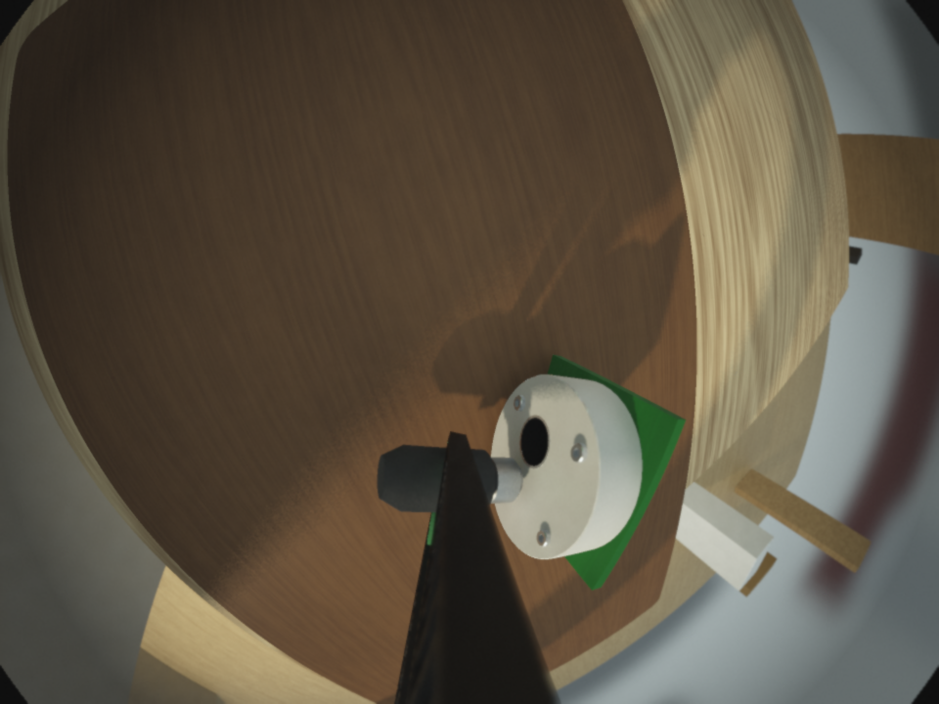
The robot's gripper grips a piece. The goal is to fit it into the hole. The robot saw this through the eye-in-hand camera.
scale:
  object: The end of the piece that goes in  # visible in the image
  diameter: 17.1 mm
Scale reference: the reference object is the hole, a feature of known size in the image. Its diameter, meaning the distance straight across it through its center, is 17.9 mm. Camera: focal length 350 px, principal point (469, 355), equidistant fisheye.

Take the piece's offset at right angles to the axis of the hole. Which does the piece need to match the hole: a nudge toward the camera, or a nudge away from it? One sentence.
It needs a nudge toward the camera.
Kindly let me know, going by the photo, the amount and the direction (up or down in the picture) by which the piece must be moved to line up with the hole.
Up, 14 mm
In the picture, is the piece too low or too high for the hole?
It's too low in the picture.
